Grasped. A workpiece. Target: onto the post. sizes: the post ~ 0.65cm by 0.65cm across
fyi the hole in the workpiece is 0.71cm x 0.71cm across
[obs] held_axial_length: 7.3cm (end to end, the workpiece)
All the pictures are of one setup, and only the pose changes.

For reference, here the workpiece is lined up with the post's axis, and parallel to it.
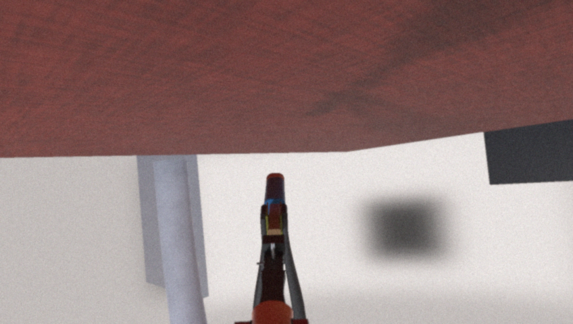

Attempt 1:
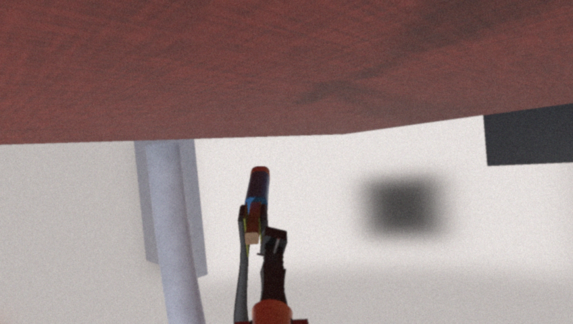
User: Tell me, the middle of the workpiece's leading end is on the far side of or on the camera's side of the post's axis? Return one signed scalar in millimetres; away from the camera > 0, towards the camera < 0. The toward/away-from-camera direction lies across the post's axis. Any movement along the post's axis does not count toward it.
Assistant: -3.3
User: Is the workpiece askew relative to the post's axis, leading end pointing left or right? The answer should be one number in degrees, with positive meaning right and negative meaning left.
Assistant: 0.0
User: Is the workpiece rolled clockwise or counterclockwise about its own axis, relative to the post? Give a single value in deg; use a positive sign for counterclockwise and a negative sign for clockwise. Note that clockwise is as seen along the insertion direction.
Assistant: -17.5
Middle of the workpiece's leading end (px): (273, 237)
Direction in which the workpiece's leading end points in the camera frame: [-0.02, -0.31, 0.95]

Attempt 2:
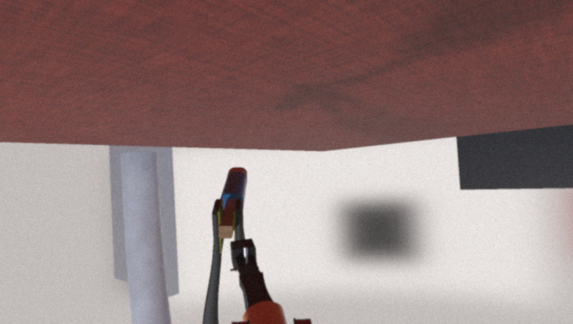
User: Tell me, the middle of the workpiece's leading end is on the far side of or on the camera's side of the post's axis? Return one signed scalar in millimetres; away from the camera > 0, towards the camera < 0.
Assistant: 7.0
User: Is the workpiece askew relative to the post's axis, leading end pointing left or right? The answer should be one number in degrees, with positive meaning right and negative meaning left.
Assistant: -10.8
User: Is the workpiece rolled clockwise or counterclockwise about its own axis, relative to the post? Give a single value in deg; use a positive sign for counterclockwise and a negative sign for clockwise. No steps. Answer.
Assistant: 3.1
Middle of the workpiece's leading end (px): (241, 249)
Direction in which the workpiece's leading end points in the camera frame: [-0.27, -0.22, 0.94]

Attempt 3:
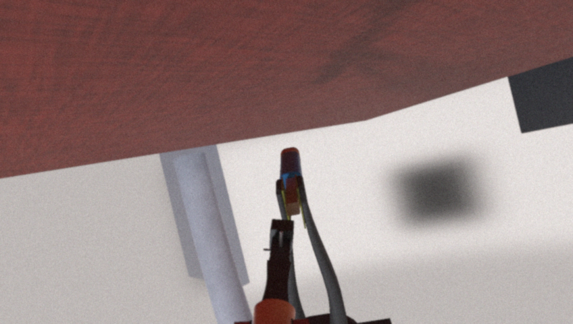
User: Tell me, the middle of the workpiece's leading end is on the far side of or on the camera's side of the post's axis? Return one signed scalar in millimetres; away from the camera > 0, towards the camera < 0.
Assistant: 7.6
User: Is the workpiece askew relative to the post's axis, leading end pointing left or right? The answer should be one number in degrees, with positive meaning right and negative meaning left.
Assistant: 2.6
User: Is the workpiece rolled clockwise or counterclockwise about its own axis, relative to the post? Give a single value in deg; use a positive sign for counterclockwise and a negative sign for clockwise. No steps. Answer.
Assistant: -14.3
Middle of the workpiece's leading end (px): (282, 228)
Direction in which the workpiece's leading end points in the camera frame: [0.05, -0.39, 0.92]

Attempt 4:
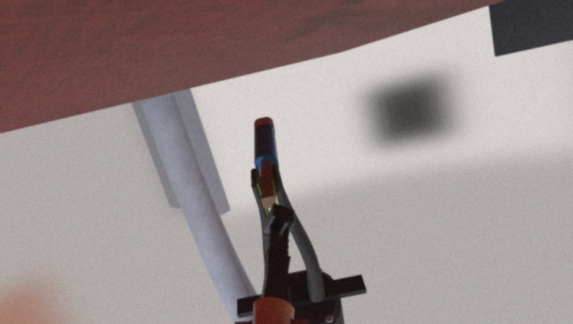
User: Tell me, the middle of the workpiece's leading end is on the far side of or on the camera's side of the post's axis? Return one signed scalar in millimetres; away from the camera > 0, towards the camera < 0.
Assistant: 0.5
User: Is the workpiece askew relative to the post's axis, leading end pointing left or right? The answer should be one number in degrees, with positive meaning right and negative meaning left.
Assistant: 6.1
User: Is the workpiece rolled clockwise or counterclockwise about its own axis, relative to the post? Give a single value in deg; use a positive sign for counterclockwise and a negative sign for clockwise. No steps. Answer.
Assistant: -34.0
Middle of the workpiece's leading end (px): (280, 214)
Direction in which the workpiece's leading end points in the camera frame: [0.03, -0.51, 0.86]

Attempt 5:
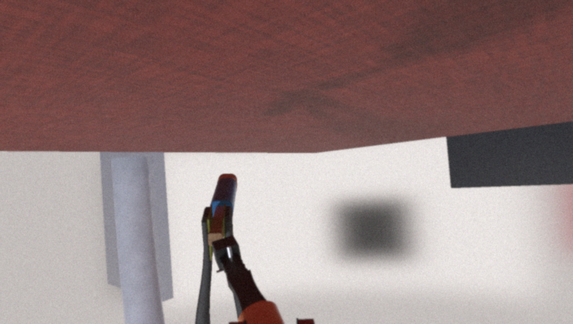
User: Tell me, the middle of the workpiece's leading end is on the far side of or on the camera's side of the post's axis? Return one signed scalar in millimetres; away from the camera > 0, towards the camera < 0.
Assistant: 0.3
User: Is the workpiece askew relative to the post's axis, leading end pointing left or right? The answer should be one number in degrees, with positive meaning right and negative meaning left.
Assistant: -17.0
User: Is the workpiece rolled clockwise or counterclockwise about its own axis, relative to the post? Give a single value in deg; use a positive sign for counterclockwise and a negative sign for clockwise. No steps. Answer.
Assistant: 8.4
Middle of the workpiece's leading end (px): (224, 247)
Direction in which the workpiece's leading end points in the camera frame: [-0.39, -0.24, 0.89]

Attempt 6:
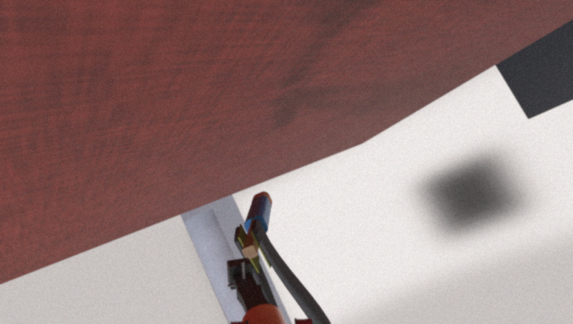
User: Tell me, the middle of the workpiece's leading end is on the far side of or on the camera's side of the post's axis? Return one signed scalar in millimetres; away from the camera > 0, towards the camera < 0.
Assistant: 2.8
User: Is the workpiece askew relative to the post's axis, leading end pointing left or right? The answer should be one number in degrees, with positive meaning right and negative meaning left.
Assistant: -14.8
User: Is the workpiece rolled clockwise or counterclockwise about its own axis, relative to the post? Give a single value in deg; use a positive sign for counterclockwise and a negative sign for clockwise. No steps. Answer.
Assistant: -22.1
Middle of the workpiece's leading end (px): (238, 269)
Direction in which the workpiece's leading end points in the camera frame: [-0.29, -0.05, 0.95]

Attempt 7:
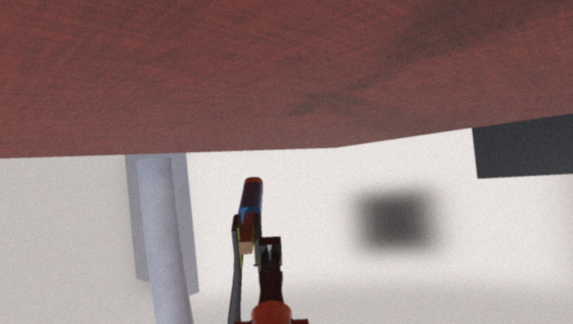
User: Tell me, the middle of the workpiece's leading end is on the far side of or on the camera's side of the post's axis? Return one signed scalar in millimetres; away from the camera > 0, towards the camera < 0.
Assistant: -1.8
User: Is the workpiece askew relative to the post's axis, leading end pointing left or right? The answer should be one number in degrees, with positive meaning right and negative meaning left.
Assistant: -0.1
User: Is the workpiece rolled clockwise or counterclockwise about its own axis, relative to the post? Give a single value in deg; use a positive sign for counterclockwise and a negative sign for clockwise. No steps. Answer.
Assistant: -0.4
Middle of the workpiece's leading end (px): (270, 246)
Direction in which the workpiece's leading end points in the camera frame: [-0.05, -0.24, 0.97]
